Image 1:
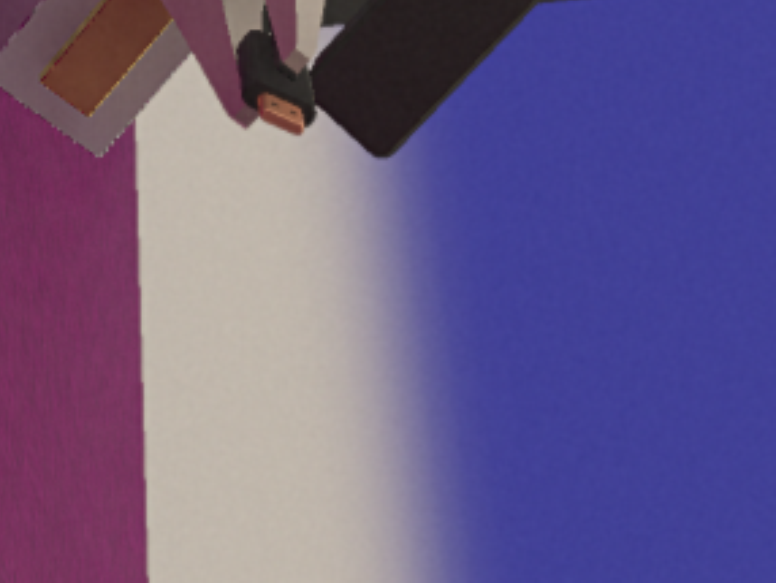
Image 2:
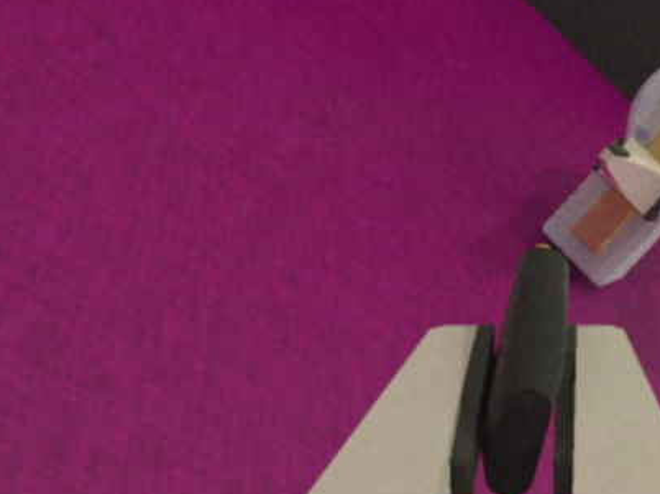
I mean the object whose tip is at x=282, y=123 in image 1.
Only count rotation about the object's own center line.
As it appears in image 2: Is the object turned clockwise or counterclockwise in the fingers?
Clockwise

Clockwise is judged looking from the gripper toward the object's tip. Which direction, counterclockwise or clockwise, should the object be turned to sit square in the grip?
Counterclockwise

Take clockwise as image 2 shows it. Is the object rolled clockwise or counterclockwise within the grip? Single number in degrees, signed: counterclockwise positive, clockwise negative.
-14

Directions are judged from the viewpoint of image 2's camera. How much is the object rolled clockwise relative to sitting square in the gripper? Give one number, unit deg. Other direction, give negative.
14
